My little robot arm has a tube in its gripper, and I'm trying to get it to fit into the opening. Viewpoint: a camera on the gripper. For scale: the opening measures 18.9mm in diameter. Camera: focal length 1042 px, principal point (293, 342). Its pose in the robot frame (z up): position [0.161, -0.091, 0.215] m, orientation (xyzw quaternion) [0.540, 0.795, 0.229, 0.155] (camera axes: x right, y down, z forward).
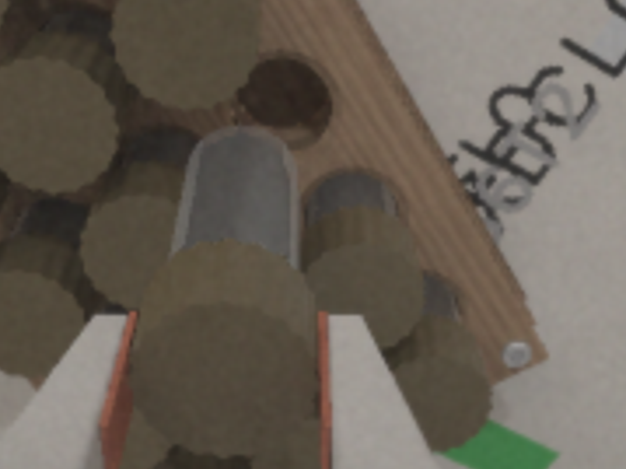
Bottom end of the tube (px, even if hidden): (242, 175)
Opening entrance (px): (281, 110)
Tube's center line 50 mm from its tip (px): (226, 350)
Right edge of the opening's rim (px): (331, 114)
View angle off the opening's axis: 20°
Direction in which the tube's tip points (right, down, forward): [0.00, -0.56, 0.83]
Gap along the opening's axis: 30.7 mm
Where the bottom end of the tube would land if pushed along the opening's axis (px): (249, 109)
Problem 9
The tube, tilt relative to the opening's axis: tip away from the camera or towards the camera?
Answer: Towards
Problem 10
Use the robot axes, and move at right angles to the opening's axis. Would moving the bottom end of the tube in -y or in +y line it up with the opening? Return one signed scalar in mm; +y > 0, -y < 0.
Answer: 5.6
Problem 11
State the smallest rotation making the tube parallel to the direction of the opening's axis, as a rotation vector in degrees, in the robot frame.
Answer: [1, -2, 0]
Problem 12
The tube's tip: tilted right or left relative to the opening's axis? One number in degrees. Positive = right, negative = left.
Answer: 0
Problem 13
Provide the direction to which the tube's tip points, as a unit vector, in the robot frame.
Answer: [-0.03, -0.01, -1.00]
